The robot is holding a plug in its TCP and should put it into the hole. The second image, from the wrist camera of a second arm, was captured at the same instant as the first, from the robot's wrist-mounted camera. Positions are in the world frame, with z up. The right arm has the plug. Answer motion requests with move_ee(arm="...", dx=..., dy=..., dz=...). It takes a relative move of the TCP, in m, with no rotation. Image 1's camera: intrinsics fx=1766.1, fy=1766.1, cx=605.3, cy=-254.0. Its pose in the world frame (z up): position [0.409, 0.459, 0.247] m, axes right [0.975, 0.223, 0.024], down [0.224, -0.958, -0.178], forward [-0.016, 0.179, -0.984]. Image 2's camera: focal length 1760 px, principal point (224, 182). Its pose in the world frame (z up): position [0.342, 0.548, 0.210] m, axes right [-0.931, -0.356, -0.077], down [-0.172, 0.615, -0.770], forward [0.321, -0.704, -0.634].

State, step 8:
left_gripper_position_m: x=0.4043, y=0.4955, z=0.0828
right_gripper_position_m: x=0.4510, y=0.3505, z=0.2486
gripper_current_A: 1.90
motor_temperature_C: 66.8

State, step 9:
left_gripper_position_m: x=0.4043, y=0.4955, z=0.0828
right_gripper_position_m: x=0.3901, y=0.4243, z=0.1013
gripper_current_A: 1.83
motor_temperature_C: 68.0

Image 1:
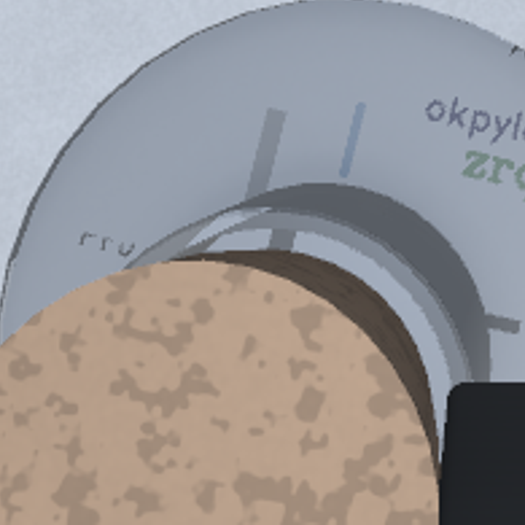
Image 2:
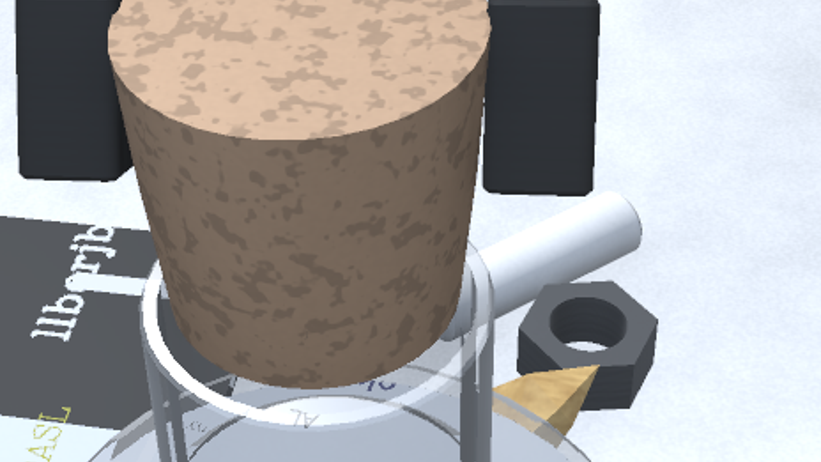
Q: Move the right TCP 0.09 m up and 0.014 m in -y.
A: move_ee(arm="right", dx=0.0000, dy=-0.0140, dz=0.0900)
